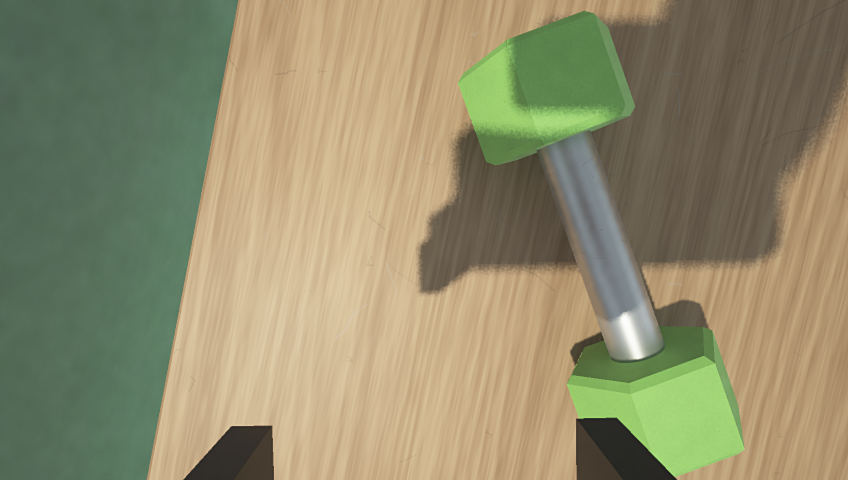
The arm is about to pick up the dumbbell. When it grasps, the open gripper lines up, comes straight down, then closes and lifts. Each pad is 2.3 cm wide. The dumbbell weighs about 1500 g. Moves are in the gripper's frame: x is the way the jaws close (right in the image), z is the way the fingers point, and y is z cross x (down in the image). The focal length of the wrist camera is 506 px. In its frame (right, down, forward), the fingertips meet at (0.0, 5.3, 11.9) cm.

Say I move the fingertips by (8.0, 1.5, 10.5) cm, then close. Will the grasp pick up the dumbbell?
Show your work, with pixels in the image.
Open fingertips: (525, 380) and (682, 376)
Their height above the table: 3.3 cm
Way in: a finger hits the dumbbell at (735, 422).
Answer: No.

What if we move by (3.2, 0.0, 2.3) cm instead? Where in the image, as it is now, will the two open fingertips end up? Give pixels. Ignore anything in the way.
(414, 426) and (663, 420)

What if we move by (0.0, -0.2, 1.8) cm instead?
(294, 429) and (553, 423)

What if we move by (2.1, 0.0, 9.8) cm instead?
(389, 353) and (552, 350)

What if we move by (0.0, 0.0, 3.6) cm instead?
(309, 410) and (538, 405)

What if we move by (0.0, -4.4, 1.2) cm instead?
(283, 277) and (558, 271)

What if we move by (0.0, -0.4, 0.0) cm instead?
(275, 455) and (573, 448)

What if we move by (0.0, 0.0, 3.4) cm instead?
(308, 413) and (540, 408)

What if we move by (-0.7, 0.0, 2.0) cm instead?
(272, 434) and (527, 428)
